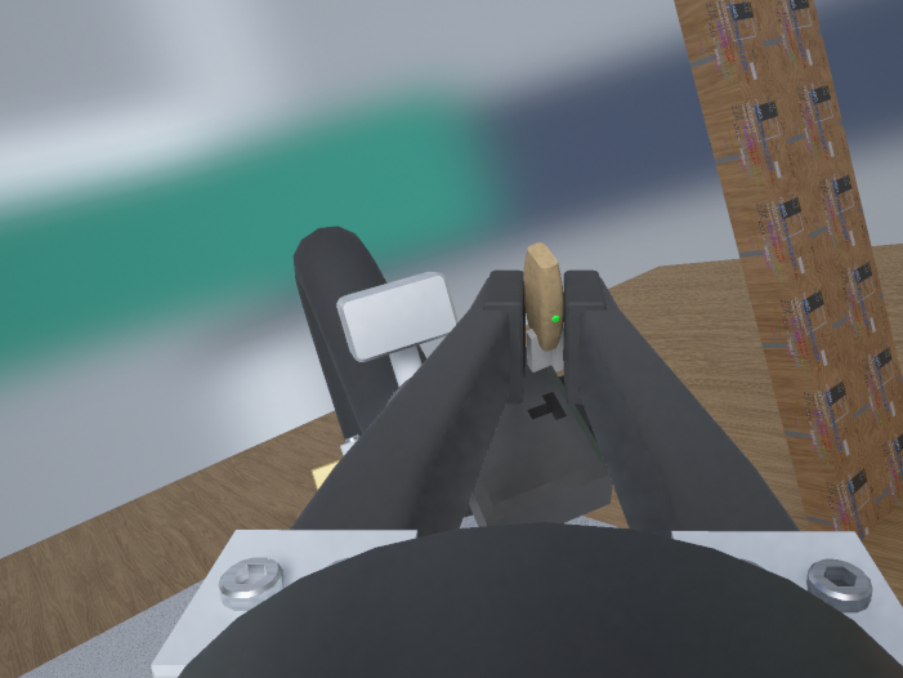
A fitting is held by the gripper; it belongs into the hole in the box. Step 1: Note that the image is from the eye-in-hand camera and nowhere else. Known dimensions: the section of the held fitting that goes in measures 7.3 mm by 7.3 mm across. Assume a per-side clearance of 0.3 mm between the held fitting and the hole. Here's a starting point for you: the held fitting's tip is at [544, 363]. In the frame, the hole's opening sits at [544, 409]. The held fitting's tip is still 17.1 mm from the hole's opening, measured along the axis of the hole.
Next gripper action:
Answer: Turn the fitting 3° clockwise, as seen from its rear end. Then slide it straight in.
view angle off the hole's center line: 36°
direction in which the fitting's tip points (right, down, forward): [0.02, 0.72, 0.69]
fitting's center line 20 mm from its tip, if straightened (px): [545, 300]
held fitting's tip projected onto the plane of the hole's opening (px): [544, 409]
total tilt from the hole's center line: 1°
